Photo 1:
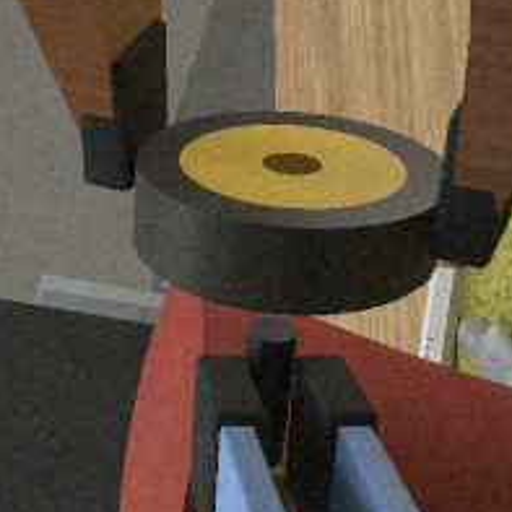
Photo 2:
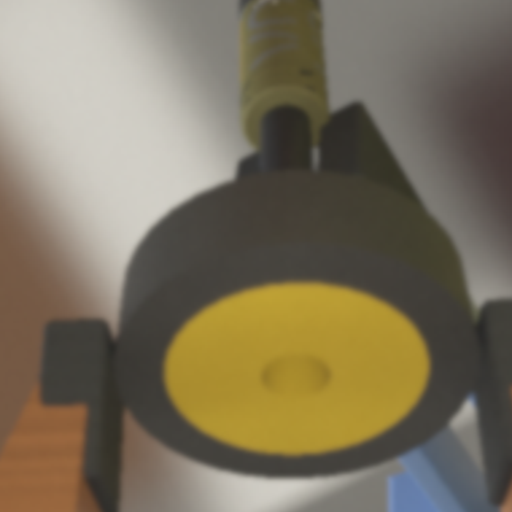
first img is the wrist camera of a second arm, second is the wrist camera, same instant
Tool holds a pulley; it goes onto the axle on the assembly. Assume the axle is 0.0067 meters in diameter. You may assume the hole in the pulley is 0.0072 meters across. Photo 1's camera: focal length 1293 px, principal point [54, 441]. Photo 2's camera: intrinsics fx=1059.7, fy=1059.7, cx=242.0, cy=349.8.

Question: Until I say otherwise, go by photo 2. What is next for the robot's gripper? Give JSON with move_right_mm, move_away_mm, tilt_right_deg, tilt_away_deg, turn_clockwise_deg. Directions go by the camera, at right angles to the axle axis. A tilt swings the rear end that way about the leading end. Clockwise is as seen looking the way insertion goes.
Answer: {"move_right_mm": 0.1, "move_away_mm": 0.2, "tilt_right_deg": 0, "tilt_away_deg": 1, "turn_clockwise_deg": 0}
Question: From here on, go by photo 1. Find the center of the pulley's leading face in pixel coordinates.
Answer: [282, 248]
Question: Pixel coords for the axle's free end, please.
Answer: [272, 329]
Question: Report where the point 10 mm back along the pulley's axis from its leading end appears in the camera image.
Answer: [291, 172]
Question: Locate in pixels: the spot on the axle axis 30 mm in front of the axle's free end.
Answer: [298, 105]
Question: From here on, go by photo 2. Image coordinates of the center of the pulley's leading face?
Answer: [293, 299]
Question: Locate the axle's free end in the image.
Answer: [290, 229]
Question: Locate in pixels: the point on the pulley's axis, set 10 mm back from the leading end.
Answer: [295, 368]
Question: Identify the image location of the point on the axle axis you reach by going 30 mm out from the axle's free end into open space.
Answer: [299, 436]
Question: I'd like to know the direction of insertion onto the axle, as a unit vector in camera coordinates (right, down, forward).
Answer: [0.00, -0.76, 0.65]
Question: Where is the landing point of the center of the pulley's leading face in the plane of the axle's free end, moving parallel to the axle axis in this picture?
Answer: [289, 228]
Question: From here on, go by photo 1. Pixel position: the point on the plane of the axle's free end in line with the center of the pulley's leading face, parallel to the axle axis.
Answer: [272, 328]
